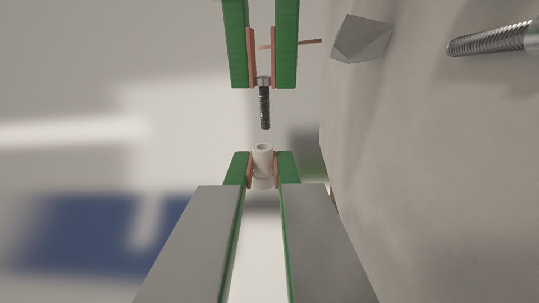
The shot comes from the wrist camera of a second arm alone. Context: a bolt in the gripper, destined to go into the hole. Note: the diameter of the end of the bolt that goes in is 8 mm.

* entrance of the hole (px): (262, 146)
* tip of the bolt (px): (265, 128)
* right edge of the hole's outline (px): (268, 146)
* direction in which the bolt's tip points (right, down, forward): [0.02, 0.88, 0.48]
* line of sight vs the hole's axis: 63 degrees
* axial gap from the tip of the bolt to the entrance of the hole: 10.6 mm
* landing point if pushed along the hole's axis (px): (265, 140)

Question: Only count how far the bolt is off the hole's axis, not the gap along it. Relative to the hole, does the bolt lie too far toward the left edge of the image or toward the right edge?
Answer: It lies too far toward the right edge.

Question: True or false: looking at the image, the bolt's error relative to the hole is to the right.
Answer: True

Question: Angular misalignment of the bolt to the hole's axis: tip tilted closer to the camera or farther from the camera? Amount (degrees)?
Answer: 0 degrees

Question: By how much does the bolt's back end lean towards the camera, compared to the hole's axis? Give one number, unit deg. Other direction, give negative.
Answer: 0

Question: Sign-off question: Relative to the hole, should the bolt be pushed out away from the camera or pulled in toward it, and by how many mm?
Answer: In toward the camera, 10.3 mm

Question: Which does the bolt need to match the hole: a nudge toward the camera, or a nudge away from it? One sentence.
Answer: It needs a nudge toward the camera.
